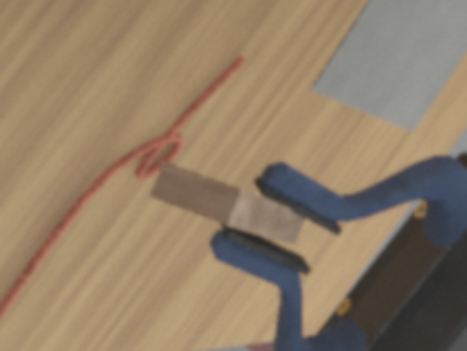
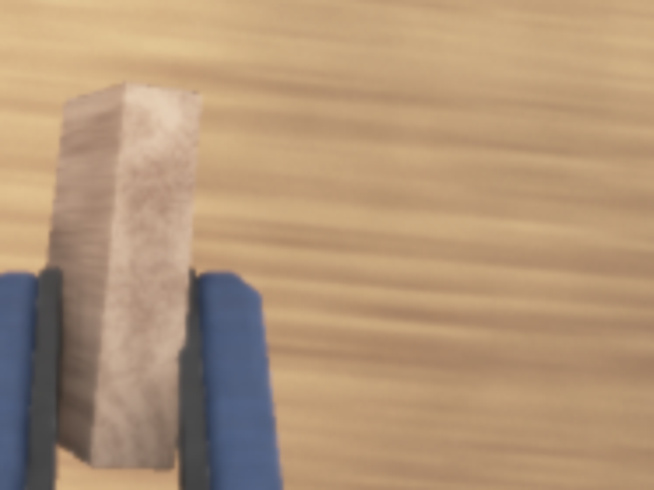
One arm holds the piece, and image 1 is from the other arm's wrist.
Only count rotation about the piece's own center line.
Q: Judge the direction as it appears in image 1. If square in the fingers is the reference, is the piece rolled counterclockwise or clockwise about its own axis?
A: Counterclockwise
